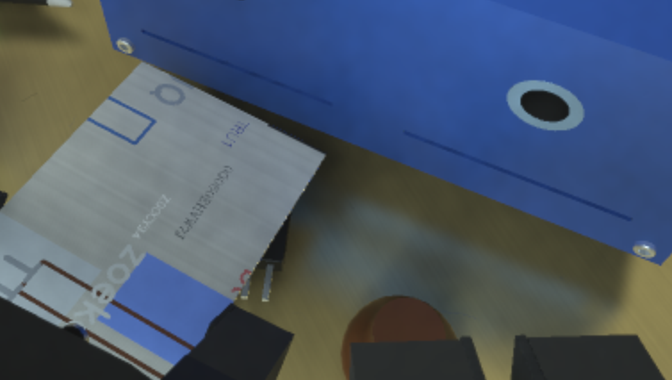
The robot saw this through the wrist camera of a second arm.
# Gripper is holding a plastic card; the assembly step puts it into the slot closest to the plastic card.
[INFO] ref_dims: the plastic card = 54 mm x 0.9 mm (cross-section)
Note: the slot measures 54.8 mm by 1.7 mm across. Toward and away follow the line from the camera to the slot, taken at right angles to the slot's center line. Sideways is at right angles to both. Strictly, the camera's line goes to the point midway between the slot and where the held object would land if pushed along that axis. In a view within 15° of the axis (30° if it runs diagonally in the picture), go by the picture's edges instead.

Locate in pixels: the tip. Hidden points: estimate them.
(232, 106)

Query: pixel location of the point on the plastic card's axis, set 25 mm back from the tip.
(177, 175)

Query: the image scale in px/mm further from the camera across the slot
2.0

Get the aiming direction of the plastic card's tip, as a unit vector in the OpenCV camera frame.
[0.45, -0.60, 0.67]

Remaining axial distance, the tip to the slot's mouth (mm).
8 mm

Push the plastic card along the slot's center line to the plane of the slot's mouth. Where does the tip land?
(247, 81)

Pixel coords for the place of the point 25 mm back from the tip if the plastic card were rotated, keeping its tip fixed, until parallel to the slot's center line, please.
(183, 186)

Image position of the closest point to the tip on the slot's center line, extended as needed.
(218, 91)

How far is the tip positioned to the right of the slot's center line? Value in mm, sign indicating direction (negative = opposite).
5

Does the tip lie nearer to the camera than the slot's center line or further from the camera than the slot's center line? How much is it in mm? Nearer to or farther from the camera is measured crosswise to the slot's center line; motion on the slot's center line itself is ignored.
3 mm further

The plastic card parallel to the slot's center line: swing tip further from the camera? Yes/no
No

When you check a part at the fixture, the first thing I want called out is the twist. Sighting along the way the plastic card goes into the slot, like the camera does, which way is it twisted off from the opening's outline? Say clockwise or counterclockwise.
clockwise

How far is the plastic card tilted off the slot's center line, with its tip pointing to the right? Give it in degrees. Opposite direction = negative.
6

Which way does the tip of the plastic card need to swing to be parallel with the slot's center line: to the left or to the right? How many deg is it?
6 degrees left
